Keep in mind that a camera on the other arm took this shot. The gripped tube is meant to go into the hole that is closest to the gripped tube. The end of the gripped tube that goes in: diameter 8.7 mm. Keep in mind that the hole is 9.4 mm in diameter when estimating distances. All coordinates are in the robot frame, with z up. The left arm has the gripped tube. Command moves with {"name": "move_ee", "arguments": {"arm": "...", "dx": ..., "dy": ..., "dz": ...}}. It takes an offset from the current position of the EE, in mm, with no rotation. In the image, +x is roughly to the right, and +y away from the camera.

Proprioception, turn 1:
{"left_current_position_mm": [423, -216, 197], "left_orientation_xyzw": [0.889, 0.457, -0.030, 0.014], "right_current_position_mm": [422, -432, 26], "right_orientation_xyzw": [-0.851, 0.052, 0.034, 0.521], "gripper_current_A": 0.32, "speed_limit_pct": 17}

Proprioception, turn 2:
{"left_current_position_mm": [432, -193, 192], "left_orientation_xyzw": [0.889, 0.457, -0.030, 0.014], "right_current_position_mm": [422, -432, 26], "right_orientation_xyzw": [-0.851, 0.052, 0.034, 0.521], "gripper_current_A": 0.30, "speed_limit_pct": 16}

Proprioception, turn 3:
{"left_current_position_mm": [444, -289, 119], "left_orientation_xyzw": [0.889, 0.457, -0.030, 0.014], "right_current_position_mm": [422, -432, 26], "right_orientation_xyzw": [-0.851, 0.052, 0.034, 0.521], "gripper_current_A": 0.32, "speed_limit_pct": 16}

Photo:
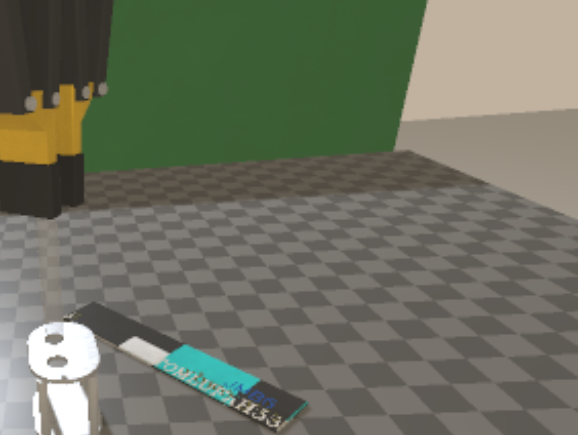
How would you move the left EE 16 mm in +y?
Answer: {"name": "move_ee", "arguments": {"arm": "left", "dx": 0, "dy": 16, "dz": 0}}

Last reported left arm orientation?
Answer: [0.889, 0.457, -0.030, 0.014]
